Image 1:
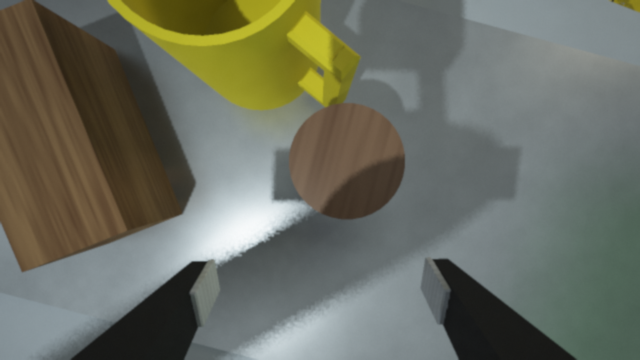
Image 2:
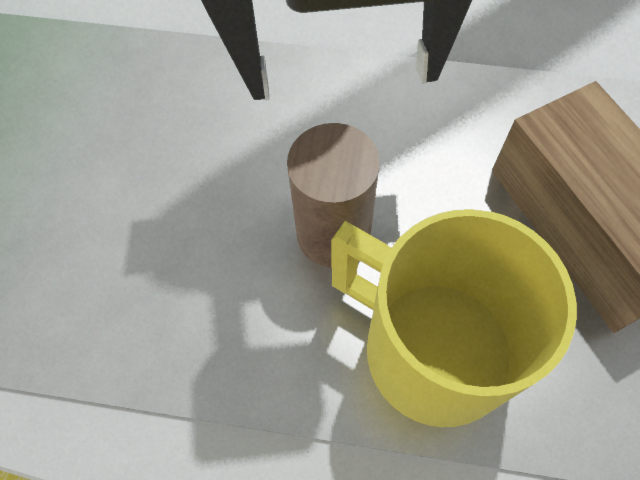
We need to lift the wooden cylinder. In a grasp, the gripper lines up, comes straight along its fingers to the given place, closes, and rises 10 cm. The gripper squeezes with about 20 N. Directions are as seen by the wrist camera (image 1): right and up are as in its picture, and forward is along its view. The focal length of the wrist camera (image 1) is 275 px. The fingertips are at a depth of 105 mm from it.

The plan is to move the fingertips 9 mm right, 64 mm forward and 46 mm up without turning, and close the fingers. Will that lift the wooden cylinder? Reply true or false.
true
